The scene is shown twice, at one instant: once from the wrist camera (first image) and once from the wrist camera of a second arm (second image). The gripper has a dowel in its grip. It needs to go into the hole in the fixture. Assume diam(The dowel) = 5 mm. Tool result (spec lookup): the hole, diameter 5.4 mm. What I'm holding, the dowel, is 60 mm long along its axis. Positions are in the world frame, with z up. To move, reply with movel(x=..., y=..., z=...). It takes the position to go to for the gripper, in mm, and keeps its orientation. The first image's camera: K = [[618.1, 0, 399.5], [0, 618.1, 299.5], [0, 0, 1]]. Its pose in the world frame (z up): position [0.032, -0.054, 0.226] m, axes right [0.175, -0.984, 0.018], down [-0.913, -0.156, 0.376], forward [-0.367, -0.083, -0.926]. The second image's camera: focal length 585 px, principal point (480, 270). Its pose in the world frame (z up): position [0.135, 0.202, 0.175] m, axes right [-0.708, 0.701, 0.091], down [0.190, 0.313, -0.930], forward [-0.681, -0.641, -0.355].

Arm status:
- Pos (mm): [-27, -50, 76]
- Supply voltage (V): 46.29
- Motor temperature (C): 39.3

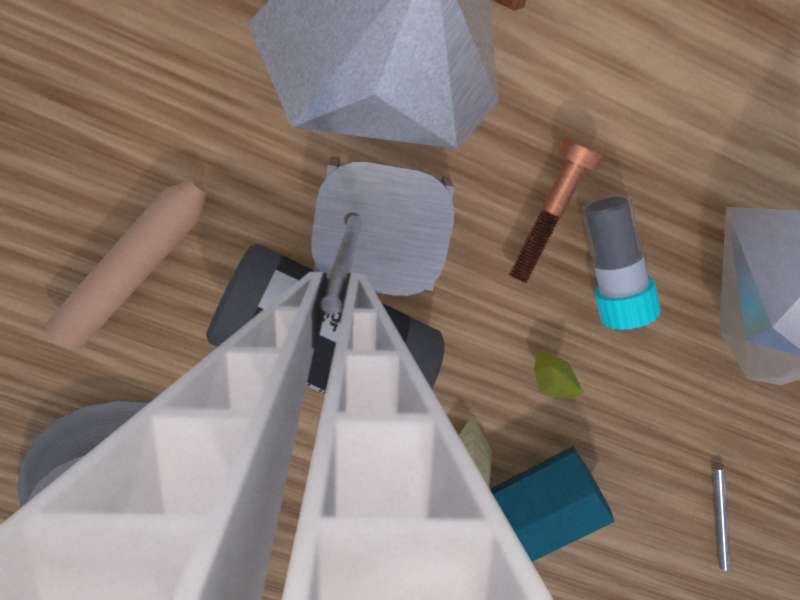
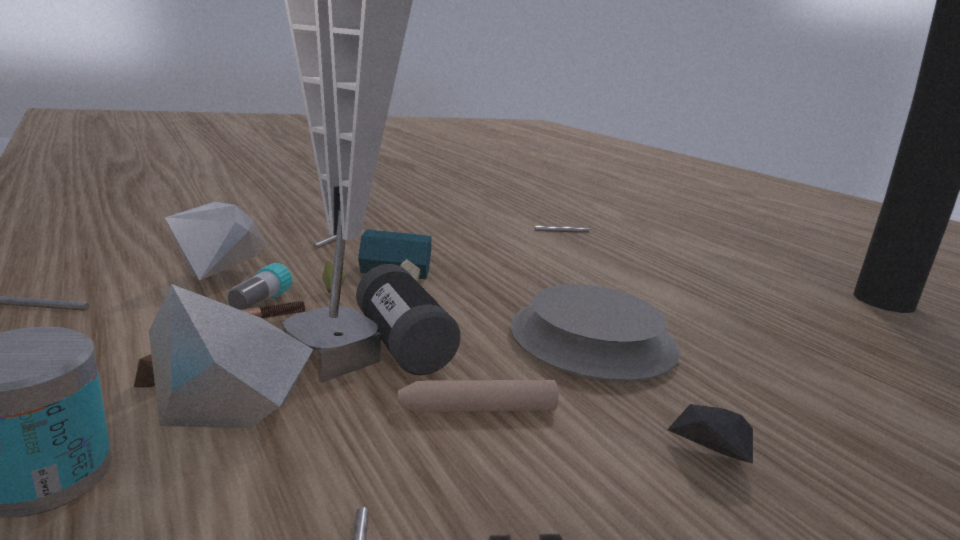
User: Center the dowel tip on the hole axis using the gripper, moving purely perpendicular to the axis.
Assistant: movel(x=-30, y=-49, z=76)
